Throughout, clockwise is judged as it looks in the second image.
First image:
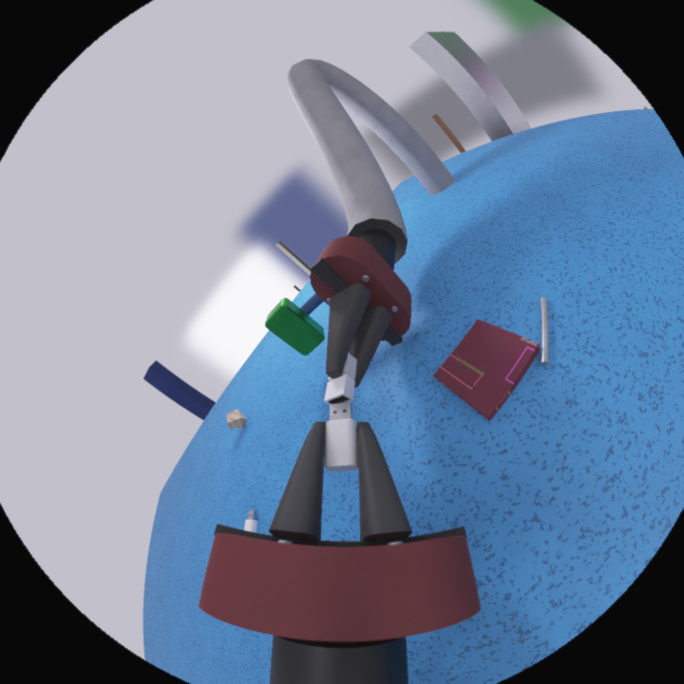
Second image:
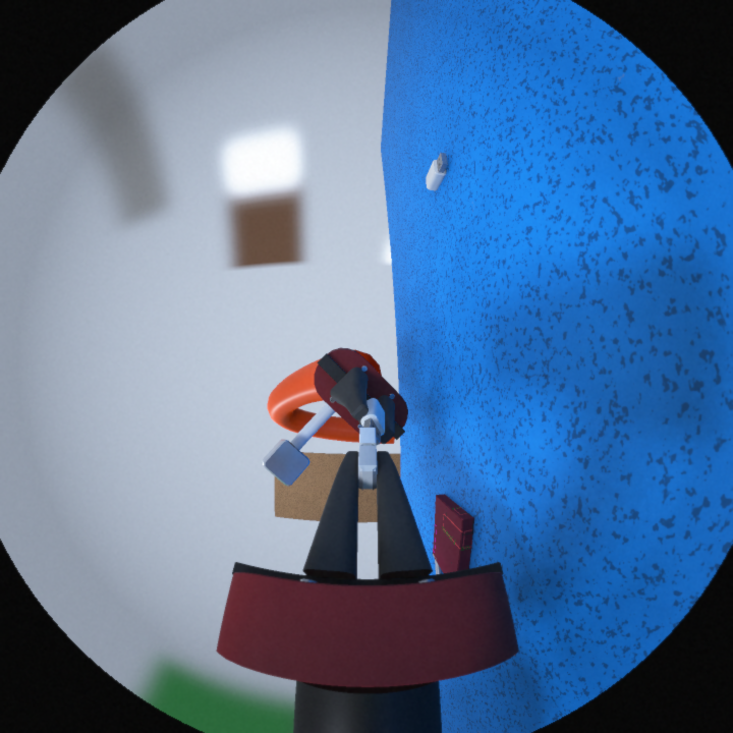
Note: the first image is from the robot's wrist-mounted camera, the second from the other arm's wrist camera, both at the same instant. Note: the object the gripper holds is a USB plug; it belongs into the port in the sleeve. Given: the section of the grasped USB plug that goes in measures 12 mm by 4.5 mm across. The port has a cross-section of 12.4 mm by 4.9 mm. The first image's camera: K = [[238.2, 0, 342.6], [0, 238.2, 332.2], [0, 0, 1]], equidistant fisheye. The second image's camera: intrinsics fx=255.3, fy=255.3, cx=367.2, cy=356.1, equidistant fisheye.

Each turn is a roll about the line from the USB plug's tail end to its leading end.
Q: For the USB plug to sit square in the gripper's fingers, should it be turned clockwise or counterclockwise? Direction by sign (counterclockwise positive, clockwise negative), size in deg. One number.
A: 14
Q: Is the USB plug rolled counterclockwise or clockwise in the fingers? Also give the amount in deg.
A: 14° clockwise
